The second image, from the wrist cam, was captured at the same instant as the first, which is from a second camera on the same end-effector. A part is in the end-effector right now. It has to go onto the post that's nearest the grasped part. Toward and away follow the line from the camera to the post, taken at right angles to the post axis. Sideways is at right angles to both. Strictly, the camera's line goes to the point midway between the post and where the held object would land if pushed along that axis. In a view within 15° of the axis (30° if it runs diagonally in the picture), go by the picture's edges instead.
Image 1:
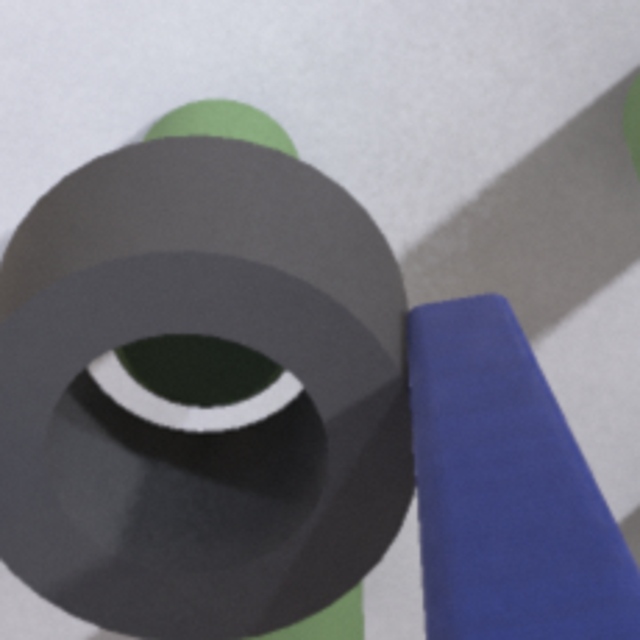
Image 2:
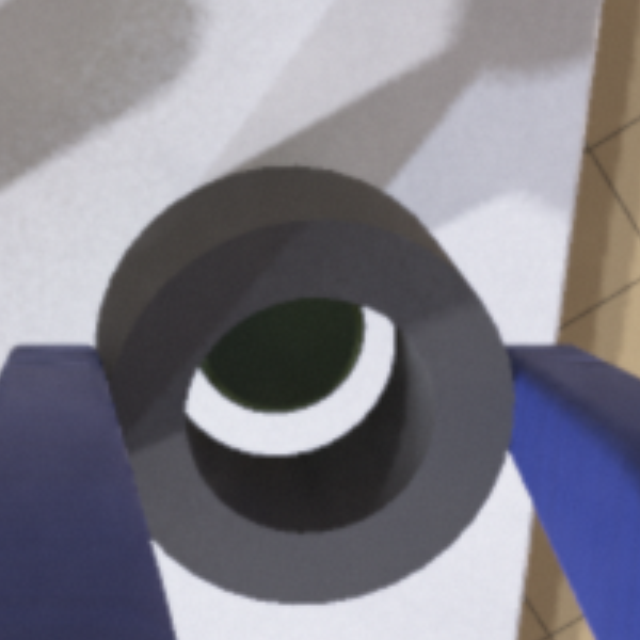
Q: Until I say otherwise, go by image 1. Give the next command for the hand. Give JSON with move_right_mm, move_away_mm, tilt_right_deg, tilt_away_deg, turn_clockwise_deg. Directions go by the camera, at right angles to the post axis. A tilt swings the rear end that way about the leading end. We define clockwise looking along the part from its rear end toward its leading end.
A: {"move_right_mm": 0.3, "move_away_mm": 0.8, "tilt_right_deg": 0, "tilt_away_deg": 0, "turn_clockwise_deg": 0}
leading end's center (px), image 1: [200, 322]
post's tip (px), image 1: [203, 331]
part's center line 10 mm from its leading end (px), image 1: [192, 400]
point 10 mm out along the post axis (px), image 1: [197, 409]
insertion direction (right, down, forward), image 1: [0.00, -0.43, 0.91]
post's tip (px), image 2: [279, 335]
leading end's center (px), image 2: [279, 347]
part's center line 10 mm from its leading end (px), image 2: [297, 388]
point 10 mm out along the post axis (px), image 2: [296, 375]
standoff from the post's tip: 0.2 mm
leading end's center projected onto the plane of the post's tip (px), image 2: [279, 346]
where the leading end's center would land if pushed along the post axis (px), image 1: [201, 320]
